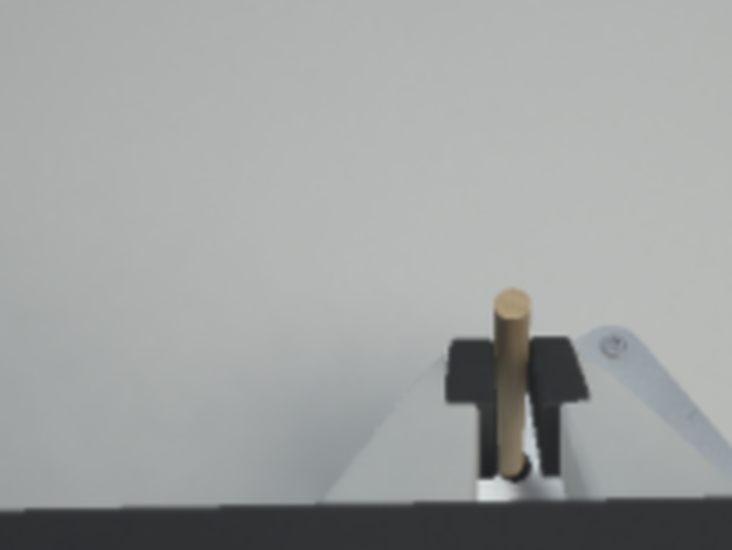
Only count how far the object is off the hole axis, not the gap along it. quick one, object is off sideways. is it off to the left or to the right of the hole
to the left
